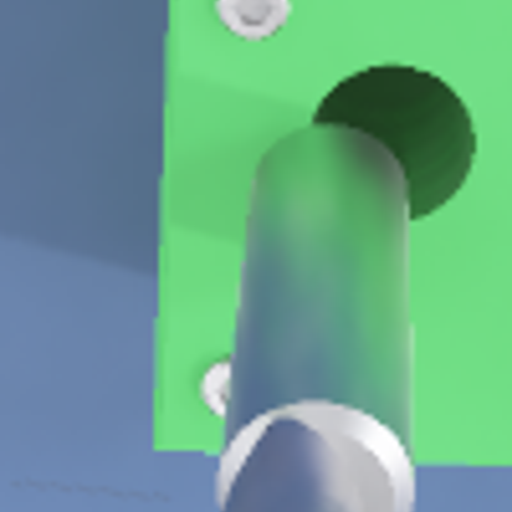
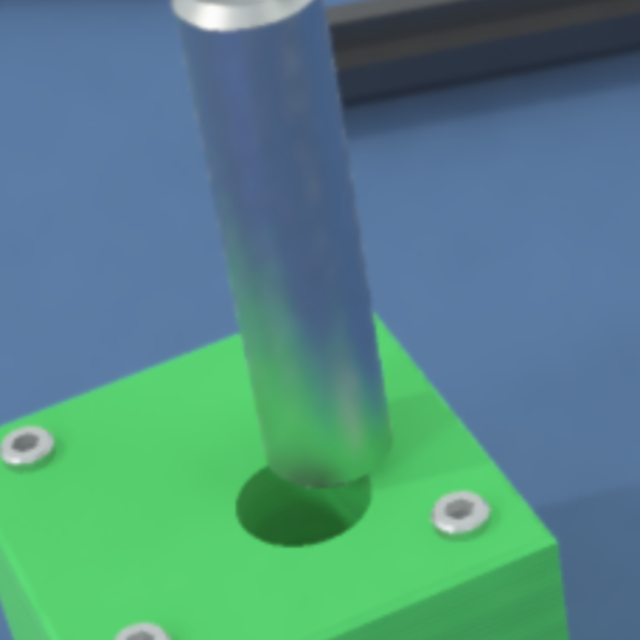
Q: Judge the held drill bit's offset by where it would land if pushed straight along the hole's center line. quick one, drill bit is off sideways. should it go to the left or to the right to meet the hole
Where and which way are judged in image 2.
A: to the left

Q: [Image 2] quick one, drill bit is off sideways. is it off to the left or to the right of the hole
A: to the right

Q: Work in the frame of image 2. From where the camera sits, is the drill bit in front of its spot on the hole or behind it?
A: behind

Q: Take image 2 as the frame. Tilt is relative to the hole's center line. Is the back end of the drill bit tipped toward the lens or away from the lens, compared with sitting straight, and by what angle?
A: Away from the lens, 2°

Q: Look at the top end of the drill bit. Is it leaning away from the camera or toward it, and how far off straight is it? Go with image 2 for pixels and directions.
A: Away from the camera, 2 degrees

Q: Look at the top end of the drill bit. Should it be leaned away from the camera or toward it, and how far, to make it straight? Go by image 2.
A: Toward the camera, 2 degrees
